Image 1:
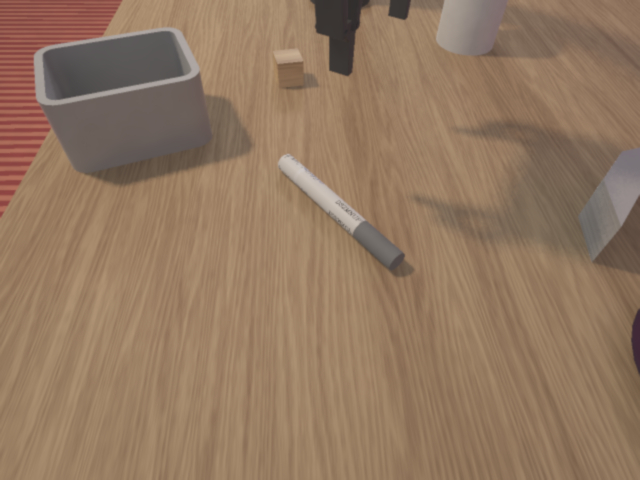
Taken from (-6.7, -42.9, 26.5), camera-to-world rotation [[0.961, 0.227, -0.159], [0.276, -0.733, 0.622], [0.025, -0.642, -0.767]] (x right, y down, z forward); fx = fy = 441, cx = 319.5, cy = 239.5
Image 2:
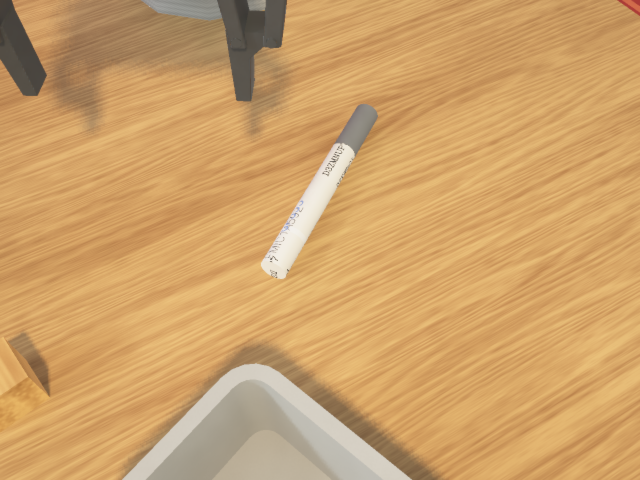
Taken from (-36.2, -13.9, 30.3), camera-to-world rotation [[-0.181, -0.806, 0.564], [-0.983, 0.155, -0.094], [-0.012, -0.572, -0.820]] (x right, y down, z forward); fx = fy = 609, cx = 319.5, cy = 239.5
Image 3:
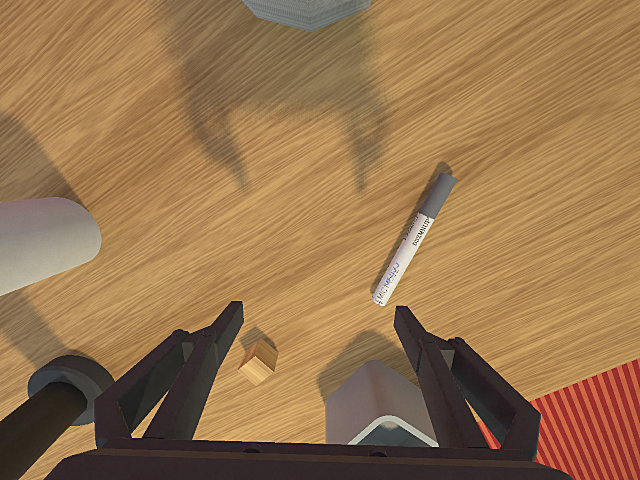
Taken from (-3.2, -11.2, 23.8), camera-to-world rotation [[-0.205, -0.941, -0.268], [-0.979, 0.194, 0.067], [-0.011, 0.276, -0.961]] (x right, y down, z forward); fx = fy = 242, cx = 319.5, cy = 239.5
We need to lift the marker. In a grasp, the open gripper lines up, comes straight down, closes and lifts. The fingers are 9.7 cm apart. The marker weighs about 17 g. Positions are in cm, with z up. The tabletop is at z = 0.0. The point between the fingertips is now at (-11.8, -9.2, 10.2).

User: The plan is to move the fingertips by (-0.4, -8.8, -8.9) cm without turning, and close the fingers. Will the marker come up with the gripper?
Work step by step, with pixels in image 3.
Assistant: Open fingertips: (359, 248) and (459, 251)
Their height above the table: 1.3 cm
Way in: clear.
The fingers overlap it by 0.3 cm from their tips.
They meet a corner or a slope.
That's too steep for friction to hold.
Answer: No

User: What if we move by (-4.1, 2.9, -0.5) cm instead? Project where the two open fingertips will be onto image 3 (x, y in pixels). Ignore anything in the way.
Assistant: (223, 364) and (359, 368)

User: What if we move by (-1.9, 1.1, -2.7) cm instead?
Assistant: (248, 316) and (374, 320)
